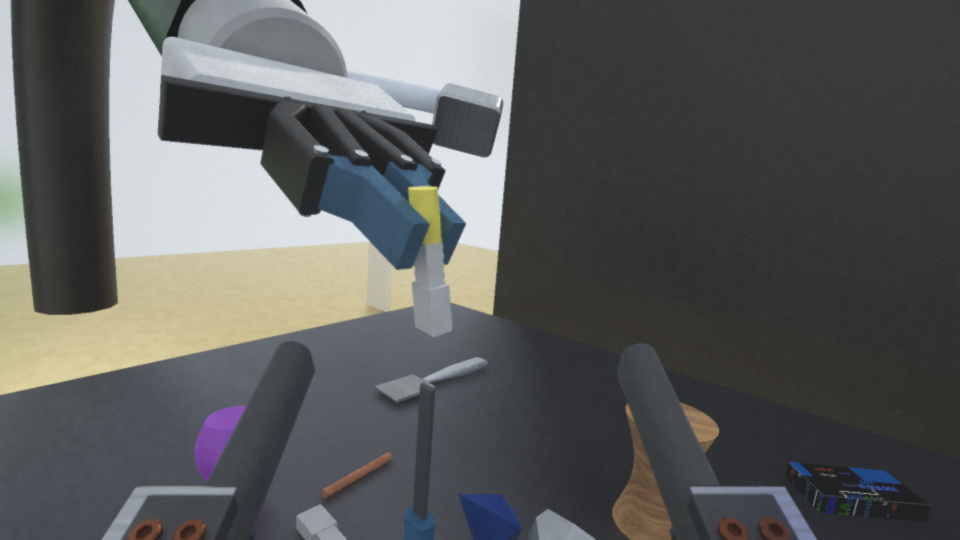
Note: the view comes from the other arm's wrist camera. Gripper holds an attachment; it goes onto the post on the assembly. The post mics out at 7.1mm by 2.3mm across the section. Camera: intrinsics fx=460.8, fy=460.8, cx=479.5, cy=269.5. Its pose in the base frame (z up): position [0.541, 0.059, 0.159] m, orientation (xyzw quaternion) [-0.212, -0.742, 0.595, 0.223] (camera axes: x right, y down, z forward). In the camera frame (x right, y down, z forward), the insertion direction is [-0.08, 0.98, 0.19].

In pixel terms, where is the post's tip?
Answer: (427, 385)
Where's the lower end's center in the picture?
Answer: (433, 329)
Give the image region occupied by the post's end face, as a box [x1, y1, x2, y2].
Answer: [421, 382, 433, 388]
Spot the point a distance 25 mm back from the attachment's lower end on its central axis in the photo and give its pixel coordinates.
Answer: (428, 261)
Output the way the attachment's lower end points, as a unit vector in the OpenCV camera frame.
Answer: [0.04, 0.96, 0.27]
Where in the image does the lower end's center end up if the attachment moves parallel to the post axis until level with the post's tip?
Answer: (430, 384)
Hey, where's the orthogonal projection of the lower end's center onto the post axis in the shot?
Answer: (431, 330)
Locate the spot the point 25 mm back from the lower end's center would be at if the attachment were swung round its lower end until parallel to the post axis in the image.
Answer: (437, 260)
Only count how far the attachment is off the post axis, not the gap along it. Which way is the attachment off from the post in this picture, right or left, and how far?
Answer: Right, 1 mm
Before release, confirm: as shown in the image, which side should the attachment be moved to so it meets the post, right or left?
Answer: Left
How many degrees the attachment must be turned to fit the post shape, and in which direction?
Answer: 8° counterclockwise
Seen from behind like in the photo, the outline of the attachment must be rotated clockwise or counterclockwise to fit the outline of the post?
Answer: counterclockwise
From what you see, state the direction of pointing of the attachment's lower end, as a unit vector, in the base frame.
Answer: [-0.14, 0.00, -0.99]
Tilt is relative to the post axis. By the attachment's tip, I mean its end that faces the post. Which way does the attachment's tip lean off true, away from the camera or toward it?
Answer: Away
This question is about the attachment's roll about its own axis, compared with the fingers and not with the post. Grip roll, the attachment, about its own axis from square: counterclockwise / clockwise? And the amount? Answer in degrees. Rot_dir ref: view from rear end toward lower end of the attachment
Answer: 8° clockwise
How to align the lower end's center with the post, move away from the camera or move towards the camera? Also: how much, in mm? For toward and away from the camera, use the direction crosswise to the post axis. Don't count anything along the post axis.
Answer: 1 mm towards
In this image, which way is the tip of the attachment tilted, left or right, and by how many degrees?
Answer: Right, 7 degrees
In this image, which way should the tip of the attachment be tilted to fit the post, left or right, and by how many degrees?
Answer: Left, 7 degrees
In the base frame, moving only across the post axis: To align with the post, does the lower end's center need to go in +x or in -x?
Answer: +x
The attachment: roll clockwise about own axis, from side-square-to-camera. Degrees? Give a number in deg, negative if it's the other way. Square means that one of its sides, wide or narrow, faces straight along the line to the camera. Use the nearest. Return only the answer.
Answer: -31
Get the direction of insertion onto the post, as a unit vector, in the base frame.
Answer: [0.00, 0.00, -1.00]
